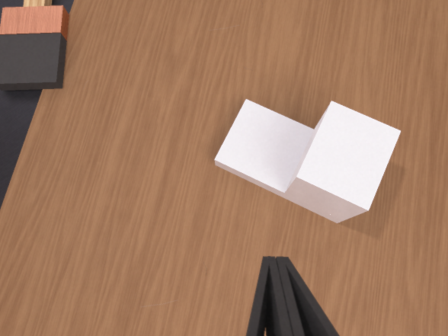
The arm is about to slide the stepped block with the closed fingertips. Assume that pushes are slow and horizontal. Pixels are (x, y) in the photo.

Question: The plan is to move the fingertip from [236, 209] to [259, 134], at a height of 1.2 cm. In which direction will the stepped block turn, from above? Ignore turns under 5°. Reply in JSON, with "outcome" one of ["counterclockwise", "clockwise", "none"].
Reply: {"outcome": "clockwise"}
